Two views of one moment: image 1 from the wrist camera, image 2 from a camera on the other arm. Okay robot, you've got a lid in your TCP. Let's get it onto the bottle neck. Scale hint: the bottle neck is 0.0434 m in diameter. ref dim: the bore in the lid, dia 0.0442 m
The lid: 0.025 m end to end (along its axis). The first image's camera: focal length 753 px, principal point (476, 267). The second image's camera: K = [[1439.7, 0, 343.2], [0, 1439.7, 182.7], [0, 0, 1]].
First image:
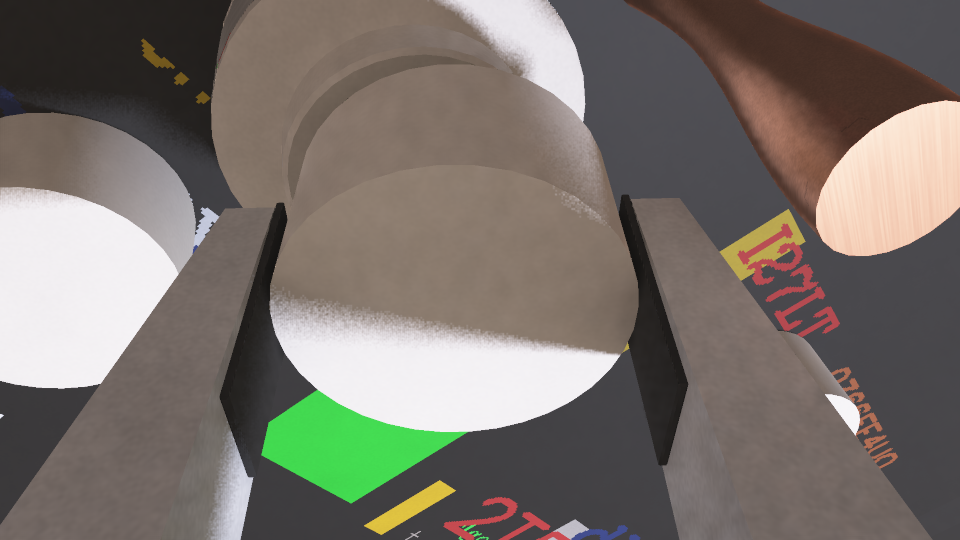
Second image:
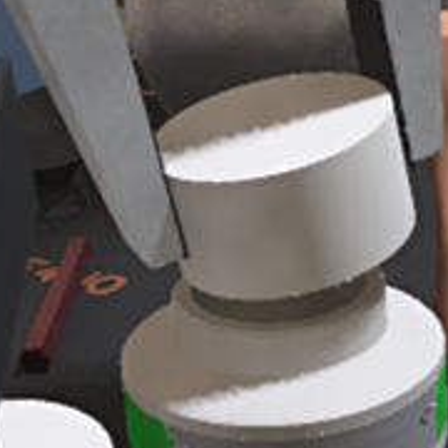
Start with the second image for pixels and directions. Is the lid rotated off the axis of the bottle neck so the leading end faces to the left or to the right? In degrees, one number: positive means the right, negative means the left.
9.1

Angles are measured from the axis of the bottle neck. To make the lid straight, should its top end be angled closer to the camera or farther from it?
It should be angled farther from the camera.

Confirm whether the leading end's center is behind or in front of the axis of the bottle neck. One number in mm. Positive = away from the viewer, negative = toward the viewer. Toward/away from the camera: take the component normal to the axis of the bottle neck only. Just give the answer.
1

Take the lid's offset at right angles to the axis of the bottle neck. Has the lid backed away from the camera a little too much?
Yes

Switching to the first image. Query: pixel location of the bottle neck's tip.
(417, 174)

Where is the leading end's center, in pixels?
(454, 206)

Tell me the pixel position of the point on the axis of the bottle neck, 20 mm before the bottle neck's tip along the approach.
(436, 248)

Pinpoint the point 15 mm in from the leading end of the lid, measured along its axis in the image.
(455, 268)

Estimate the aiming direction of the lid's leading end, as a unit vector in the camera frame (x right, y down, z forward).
[-0.03, -0.65, 0.76]

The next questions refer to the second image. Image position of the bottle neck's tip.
(278, 283)

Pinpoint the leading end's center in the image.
(297, 237)

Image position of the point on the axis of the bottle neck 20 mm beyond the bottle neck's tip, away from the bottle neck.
(272, 191)

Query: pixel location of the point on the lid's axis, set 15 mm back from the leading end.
(280, 170)

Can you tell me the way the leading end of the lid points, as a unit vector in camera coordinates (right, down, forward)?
[0.20, 0.88, 0.42]

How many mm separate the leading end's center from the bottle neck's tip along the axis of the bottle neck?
9 mm

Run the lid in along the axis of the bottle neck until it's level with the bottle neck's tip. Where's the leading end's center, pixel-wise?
(300, 279)

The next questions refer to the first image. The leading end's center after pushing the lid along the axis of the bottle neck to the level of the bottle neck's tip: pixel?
(444, 173)

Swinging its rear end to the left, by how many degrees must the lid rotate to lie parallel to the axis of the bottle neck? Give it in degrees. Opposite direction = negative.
-9.8

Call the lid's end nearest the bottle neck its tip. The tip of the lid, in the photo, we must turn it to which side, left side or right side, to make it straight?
left
